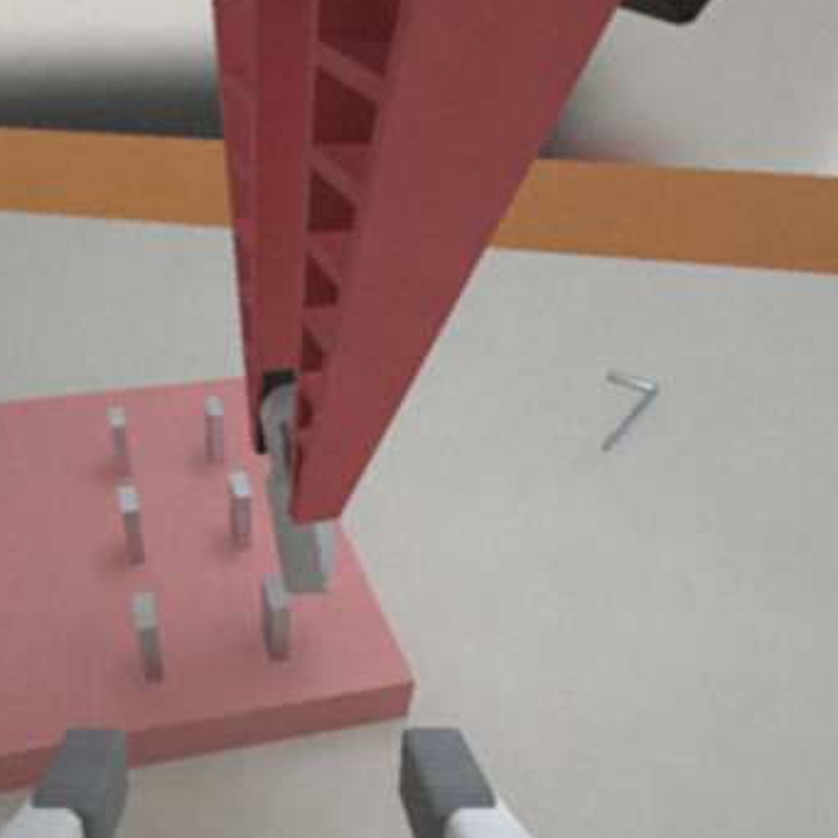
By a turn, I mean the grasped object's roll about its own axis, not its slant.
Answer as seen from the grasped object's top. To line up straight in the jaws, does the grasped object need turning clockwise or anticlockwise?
Anticlockwise
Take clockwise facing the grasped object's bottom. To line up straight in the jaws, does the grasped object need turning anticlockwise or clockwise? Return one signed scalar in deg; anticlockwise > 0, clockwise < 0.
-29
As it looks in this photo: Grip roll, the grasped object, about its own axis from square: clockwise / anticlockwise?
Clockwise
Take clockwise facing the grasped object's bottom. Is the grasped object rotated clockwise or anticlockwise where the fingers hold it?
Anticlockwise
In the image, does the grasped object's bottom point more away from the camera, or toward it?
Away
